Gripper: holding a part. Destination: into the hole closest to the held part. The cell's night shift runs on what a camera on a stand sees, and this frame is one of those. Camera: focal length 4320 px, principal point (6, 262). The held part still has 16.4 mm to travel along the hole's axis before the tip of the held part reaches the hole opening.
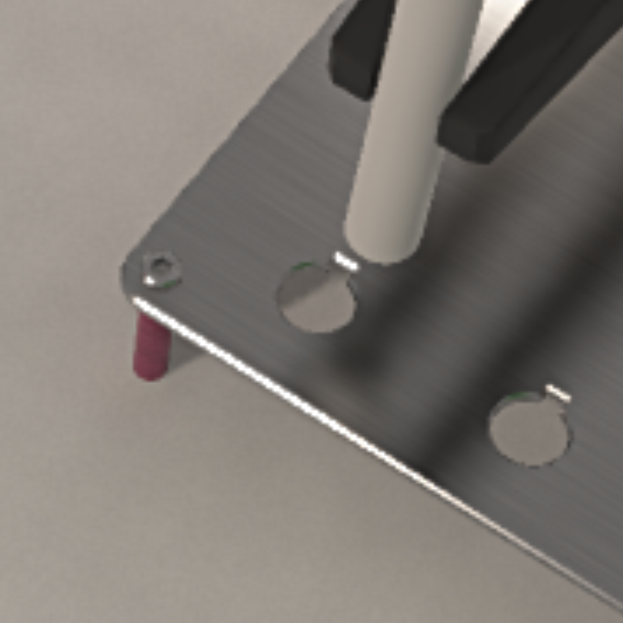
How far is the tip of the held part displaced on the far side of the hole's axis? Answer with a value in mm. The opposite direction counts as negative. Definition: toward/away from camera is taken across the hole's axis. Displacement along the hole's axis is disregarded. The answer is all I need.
1.7
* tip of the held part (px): (382, 231)
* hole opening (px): (317, 297)
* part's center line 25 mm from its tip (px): (408, 128)
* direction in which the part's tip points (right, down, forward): [-0.06, 0.51, 0.86]
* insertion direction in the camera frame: [-0.03, 0.53, 0.85]
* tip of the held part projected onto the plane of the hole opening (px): (370, 296)
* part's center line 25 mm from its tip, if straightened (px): (403, 125)
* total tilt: 2 degrees
